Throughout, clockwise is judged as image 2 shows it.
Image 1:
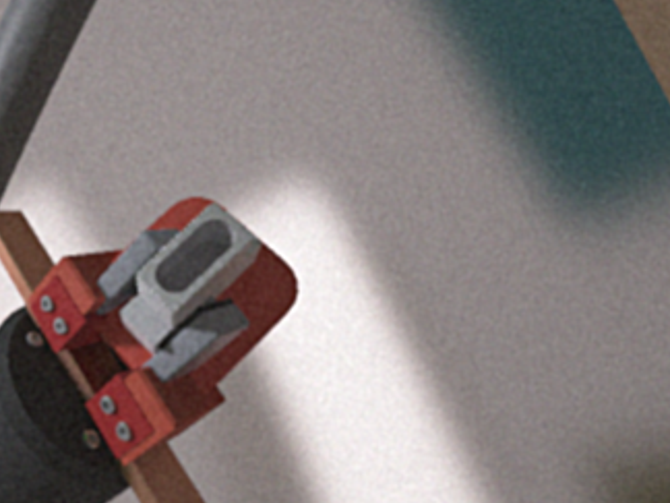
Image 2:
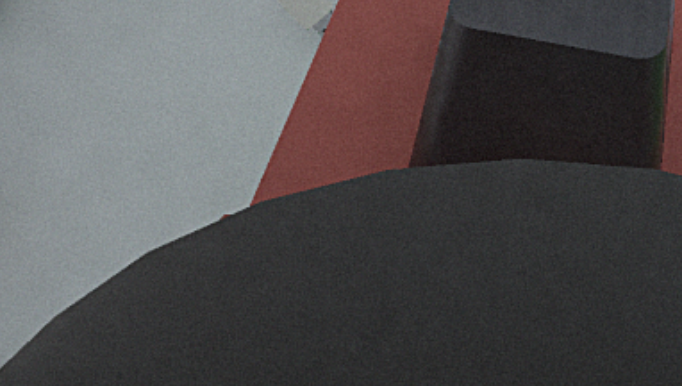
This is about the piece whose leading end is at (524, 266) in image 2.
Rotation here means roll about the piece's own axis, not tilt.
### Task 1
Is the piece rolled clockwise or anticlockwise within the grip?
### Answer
Clockwise
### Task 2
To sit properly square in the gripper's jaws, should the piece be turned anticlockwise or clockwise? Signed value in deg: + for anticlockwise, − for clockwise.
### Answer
11
